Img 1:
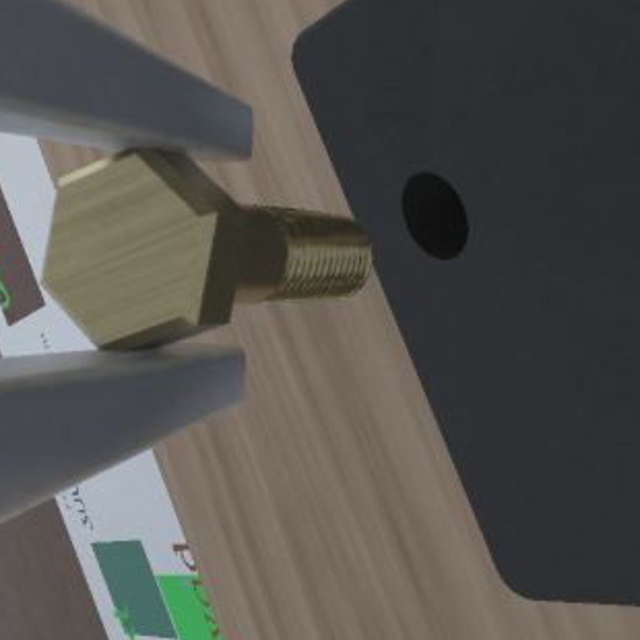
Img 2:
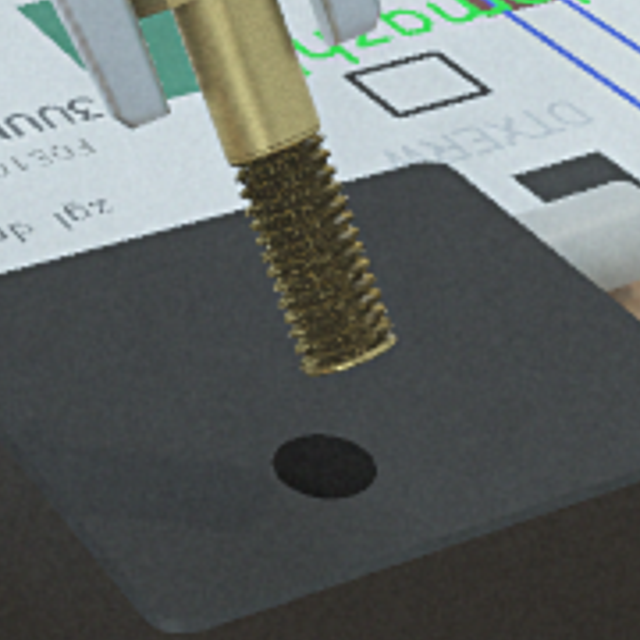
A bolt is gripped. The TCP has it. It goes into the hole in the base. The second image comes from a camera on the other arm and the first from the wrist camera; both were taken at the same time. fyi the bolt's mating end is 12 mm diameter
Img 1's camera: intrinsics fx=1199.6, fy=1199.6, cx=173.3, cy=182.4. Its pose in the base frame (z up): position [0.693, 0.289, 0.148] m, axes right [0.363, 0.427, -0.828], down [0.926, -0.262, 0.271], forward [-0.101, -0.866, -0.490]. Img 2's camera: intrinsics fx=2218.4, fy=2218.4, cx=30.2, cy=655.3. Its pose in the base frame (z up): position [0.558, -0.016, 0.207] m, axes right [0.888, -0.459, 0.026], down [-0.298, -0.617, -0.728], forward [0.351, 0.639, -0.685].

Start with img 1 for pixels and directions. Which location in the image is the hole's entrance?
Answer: [434, 216]
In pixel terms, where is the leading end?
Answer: [333, 256]
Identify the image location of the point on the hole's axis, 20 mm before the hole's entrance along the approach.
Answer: [324, 259]
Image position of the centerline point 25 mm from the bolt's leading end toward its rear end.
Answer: [249, 254]
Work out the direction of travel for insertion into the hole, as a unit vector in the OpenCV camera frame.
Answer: [0.83, -0.27, 0.49]
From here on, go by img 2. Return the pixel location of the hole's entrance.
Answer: [324, 466]
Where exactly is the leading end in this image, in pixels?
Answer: [350, 357]
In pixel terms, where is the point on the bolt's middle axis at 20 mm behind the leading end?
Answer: [293, 197]
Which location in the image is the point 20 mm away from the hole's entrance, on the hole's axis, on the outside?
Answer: [344, 332]
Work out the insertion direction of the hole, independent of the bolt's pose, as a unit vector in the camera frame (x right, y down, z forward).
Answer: [-0.03, 0.73, 0.68]
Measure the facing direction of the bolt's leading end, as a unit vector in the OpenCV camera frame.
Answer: [0.37, 0.89, 0.27]
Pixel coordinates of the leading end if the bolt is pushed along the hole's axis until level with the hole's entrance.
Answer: [333, 473]
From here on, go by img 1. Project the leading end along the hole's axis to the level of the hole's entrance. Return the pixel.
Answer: [427, 219]
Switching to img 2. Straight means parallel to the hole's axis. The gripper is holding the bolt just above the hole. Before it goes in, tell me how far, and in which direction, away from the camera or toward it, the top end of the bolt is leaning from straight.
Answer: 21.9 degrees, away from the camera
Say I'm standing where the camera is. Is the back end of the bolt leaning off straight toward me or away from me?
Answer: Away
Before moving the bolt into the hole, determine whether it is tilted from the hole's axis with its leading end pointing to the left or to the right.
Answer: Right
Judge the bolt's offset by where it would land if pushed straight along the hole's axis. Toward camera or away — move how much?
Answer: 1.2 mm away from the camera.
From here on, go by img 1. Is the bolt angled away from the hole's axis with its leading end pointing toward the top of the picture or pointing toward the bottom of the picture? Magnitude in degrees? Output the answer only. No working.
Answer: Down, 9.0 degrees
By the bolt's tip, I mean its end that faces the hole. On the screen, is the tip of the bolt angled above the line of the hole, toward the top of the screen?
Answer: No
